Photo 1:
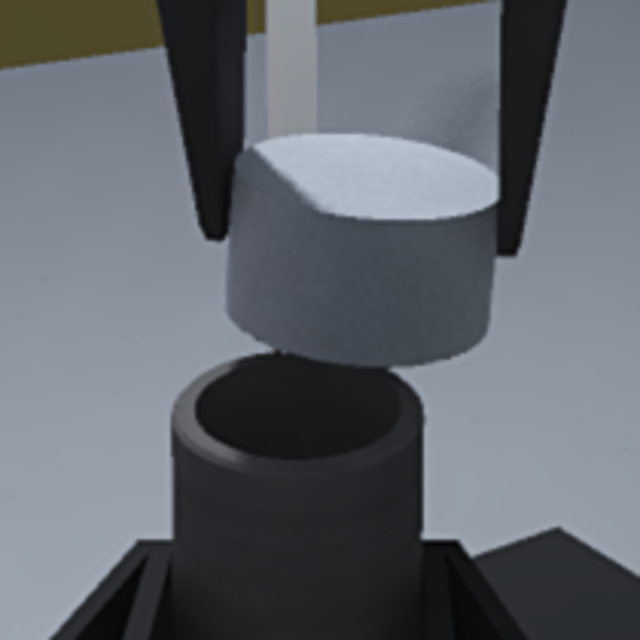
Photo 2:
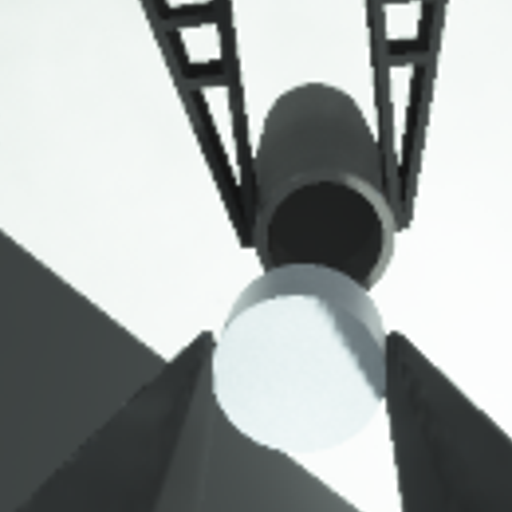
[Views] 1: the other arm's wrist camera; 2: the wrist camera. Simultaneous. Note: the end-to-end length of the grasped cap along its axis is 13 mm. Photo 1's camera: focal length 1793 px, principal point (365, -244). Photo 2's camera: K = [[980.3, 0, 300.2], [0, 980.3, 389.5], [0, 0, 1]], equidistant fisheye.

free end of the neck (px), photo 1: (298, 405)
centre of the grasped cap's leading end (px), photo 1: (355, 312)
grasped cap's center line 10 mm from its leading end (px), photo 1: (365, 209)
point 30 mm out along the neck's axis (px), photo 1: (299, 68)
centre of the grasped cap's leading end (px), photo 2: (305, 339)
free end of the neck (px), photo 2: (325, 238)
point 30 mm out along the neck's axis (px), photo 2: (331, 299)
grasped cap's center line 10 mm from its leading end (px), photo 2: (300, 367)
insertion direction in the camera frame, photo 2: [0.00, -0.40, 0.92]
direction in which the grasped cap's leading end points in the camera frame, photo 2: [0.07, -0.45, 0.89]
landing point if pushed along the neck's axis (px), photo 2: (305, 336)
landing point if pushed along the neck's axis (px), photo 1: (355, 326)
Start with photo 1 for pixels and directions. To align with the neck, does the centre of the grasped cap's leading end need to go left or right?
left
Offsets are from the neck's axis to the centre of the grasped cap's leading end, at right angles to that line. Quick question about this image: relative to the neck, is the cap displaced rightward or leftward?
It's displaced rightward.
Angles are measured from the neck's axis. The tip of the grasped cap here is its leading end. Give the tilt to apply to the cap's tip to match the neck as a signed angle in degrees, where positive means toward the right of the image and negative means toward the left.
+5°
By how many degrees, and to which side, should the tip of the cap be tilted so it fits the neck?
5° to the right
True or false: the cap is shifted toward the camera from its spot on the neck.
False
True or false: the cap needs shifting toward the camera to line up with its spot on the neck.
True
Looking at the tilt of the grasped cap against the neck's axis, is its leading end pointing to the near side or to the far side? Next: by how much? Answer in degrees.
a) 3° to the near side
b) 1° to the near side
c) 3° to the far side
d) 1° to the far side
a
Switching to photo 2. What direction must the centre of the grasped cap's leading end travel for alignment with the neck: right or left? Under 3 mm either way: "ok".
right
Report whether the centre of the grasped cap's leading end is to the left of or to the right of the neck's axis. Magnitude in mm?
left, 3.8 mm
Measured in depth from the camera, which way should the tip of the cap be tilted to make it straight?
Away from the camera
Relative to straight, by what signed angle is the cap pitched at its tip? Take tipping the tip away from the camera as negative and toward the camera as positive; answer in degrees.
+4°
